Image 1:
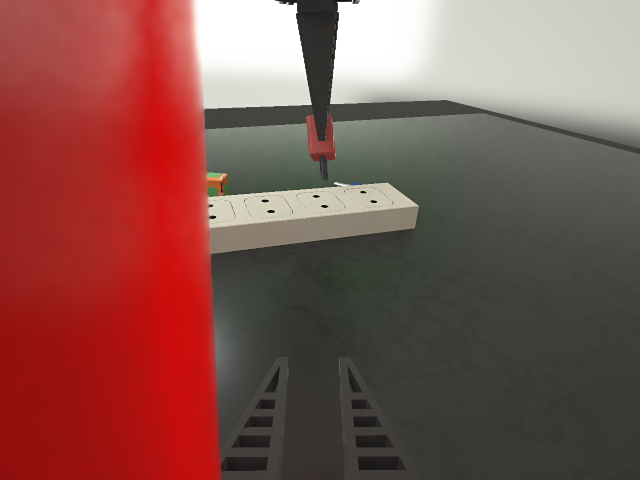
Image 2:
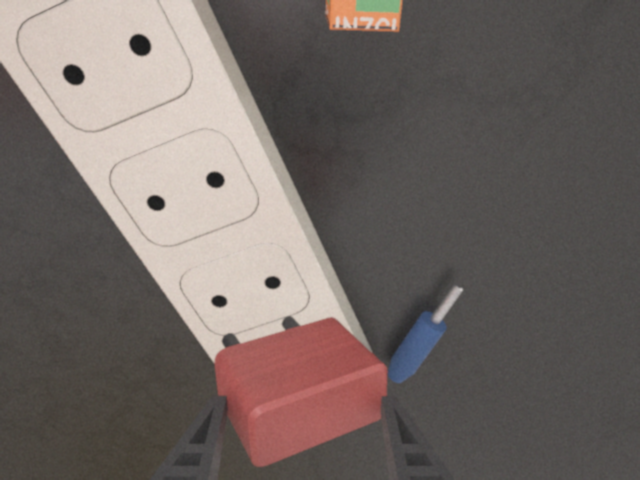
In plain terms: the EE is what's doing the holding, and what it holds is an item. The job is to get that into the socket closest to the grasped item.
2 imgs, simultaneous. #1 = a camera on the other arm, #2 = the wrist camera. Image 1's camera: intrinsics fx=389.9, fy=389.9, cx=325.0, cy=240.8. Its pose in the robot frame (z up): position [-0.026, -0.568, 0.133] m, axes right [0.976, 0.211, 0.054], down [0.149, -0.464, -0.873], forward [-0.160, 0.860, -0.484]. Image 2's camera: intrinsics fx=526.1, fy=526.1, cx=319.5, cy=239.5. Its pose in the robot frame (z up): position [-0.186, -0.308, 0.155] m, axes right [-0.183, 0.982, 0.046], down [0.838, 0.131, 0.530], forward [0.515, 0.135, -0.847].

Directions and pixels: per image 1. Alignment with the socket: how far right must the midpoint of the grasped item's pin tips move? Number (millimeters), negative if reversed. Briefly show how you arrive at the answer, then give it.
Tip at [324, 179], socket at [320, 201]
Gap along the axis ≈ 15.7 mm
Pushed straight in, it lands at [323, 198]
Its miss has a component of 3.2 px right
Scale that way ≈ 1.34 px/mm
Offset = 3.2 / 1.34 = 2.4 mm
So: -2.4

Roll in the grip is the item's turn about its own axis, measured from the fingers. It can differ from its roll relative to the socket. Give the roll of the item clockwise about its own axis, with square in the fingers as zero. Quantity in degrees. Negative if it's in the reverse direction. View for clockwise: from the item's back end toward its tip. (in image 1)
-2

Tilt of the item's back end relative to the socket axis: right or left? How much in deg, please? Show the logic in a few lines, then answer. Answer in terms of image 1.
Tip at [324, 179]
20 mm back along its center line: [322, 151]
If it were straight, that would be at [326, 152]
The difference has a component of 3.8 px left
At about 1.39 px/mm, that's 3.8 / 1.39 = 2.7 mm
Its back end leans asin(2.7 / 20) = 8° that way, so its tip points right
So: Left, 8 deg

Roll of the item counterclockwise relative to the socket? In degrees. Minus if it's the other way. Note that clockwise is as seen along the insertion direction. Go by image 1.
-23

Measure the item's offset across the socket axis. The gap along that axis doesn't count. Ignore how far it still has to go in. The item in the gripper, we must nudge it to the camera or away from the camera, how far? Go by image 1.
To the camera, 4.8 mm.

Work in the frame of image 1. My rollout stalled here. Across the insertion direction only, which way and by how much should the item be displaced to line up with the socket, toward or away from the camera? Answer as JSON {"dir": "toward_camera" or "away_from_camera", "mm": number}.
{"dir": "toward_camera", "mm": 4.8}

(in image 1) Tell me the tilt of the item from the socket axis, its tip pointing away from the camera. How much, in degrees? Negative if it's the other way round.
-25

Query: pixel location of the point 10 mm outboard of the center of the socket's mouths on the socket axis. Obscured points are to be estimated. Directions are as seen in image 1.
[321, 188]

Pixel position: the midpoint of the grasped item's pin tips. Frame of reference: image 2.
[258, 329]

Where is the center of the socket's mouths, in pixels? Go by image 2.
[245, 292]

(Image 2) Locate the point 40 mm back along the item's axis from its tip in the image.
[320, 411]

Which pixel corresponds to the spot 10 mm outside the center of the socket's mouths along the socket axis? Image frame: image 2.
[243, 312]

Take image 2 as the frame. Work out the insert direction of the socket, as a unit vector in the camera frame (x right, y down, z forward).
[-0.05, -0.53, 0.85]

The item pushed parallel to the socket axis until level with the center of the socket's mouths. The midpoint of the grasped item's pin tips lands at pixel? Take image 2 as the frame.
[261, 297]

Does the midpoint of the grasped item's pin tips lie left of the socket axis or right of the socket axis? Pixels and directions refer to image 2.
Right
